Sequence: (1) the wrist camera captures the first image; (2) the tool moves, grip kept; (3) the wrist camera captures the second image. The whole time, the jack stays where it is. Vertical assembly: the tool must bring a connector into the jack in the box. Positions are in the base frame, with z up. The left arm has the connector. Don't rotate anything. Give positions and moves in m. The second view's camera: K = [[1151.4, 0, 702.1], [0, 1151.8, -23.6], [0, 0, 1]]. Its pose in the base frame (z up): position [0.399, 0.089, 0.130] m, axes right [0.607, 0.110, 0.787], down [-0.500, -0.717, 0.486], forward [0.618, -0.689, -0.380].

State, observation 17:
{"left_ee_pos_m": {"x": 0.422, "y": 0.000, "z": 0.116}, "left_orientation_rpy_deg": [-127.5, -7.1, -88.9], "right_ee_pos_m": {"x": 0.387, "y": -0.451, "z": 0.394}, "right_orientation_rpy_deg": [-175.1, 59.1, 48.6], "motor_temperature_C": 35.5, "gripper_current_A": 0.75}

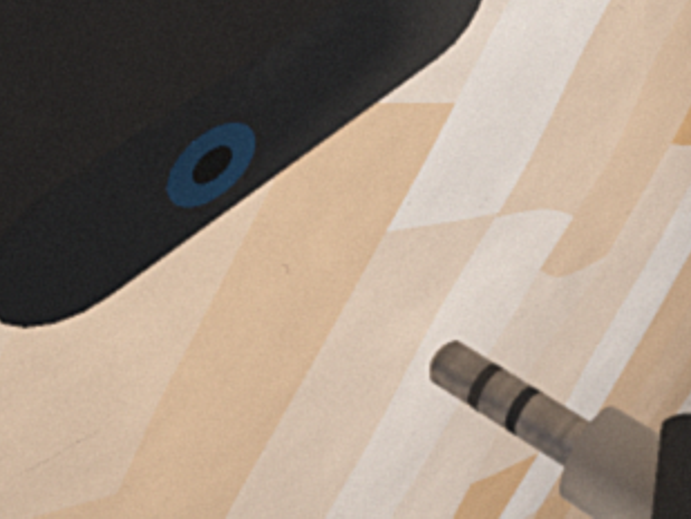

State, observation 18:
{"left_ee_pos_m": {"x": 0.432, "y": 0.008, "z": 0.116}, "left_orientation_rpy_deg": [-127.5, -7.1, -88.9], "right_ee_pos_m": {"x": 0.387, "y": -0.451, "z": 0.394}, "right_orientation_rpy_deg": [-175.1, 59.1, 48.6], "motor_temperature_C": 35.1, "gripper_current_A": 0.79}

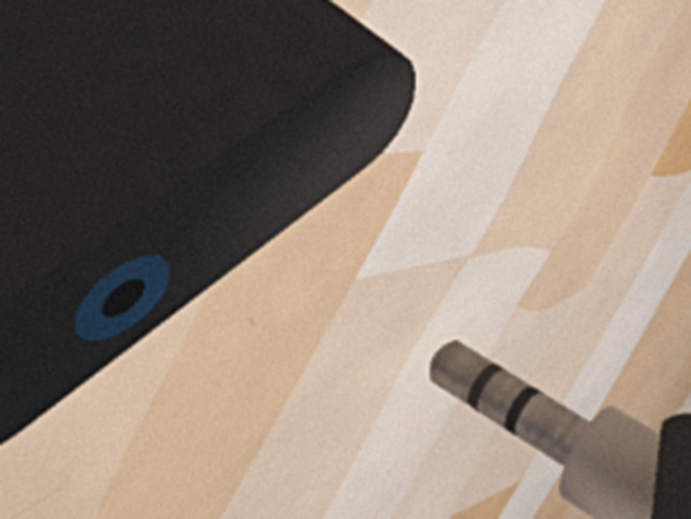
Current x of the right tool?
0.387 m

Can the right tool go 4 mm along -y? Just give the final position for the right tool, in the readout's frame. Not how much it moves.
{"x": 0.387, "y": -0.455, "z": 0.394}
